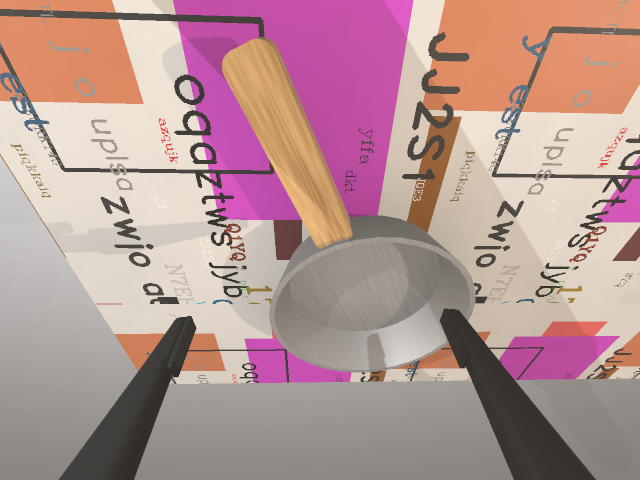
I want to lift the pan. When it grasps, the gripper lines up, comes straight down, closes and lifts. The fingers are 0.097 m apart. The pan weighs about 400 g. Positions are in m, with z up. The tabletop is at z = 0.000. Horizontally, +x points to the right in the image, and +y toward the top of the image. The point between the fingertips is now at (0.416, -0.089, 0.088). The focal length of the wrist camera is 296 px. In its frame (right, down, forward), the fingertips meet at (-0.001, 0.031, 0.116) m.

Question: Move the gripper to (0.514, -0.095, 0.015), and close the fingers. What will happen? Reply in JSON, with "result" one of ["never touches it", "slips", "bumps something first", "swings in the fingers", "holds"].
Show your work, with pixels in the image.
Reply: Open fingertips: (397, 226) and (555, 222)
Their height above the table: 0.015 m
Way in: a finger hits the pan at (404, 241).
Answer: {"result": "bumps something first"}

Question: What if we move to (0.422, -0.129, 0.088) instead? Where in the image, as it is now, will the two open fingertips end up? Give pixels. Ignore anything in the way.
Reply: (229, 374) and (434, 368)

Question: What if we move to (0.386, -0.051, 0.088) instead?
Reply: (68, 246) and (378, 238)
